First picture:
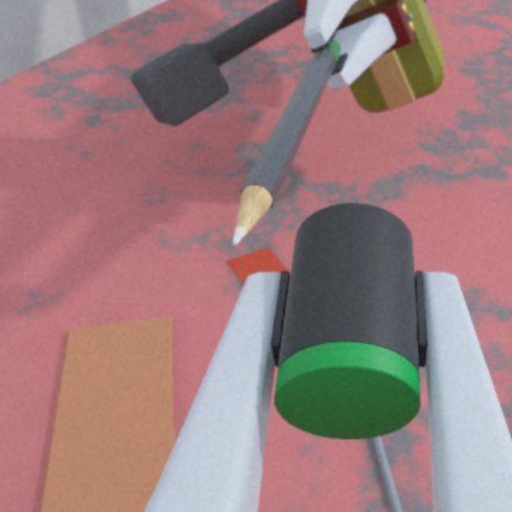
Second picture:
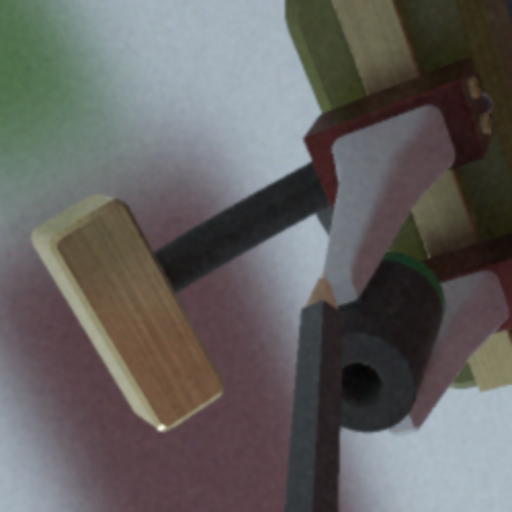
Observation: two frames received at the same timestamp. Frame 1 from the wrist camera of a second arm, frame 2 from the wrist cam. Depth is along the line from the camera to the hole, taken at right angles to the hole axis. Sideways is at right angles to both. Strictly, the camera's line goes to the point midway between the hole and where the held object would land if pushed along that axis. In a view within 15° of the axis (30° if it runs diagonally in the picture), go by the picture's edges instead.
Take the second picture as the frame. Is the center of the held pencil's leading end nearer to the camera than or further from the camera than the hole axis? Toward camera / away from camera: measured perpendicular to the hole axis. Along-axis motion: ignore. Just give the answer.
Nearer
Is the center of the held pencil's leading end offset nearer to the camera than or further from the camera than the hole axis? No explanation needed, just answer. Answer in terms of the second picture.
Nearer
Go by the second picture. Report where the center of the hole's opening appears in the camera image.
[359, 384]
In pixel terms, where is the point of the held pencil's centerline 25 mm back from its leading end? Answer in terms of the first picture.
[265, 180]
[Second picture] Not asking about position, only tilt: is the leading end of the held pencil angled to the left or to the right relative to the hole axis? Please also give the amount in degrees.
11.8° left
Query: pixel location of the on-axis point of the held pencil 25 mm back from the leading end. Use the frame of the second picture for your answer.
[319, 347]
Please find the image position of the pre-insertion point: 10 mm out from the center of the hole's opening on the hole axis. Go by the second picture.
[347, 412]
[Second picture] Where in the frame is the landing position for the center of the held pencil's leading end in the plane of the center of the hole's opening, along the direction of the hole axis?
[329, 261]
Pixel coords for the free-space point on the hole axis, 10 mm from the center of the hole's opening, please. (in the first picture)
[355, 207]
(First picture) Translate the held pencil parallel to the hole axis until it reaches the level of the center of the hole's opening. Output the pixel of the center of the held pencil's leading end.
[231, 260]
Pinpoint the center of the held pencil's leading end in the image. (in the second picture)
[323, 272]
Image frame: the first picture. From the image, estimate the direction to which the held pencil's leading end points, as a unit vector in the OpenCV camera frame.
[-0.09, 0.55, -0.83]
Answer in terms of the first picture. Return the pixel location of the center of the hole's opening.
[354, 244]
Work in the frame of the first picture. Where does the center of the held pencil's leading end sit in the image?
[234, 243]
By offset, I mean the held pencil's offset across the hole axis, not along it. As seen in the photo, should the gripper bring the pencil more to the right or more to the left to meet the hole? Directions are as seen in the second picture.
It should bring it more to the right.
